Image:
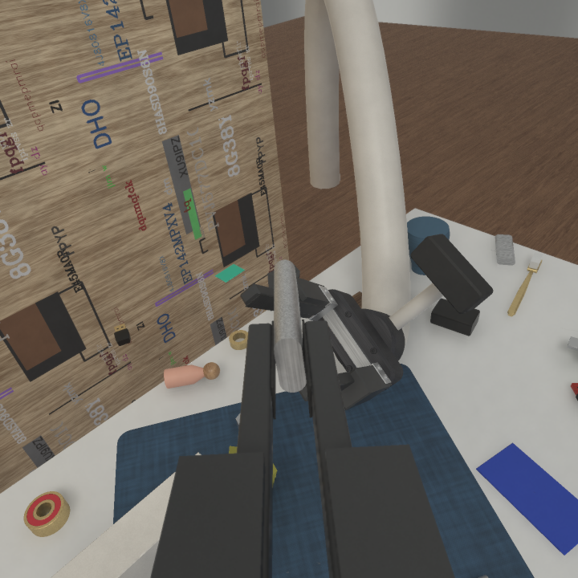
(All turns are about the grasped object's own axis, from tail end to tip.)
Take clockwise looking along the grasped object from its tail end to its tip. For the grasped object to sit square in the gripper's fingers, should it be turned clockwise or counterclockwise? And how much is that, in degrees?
5° clockwise
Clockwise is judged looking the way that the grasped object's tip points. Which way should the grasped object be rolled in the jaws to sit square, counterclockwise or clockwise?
Clockwise
